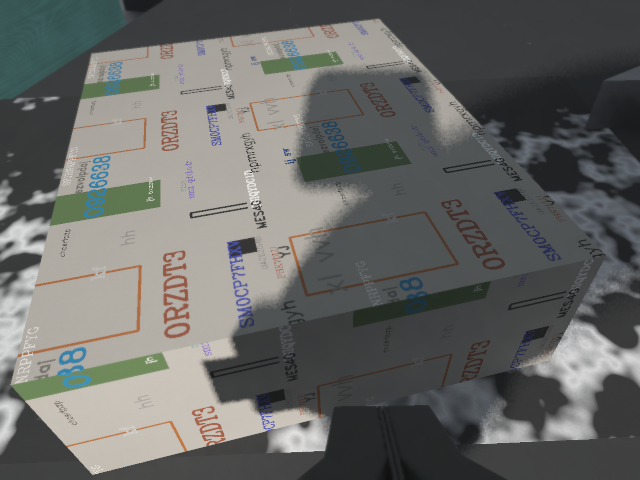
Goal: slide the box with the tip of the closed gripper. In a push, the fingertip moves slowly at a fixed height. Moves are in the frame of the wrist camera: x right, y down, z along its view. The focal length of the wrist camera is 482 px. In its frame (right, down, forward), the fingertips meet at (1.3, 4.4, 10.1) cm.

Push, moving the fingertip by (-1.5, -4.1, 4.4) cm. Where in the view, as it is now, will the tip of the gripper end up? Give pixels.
(312, 248)

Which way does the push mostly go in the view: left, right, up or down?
up

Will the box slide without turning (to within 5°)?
Yes.
